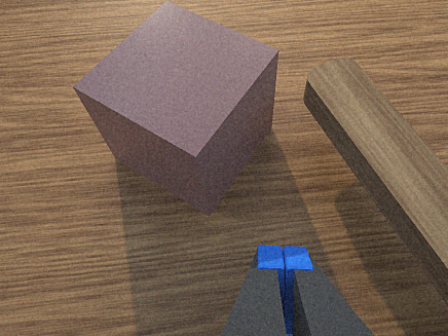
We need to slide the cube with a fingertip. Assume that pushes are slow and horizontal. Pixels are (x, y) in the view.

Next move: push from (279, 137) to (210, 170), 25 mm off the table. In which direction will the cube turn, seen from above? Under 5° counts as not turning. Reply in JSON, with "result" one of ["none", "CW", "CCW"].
{"result": "CW"}
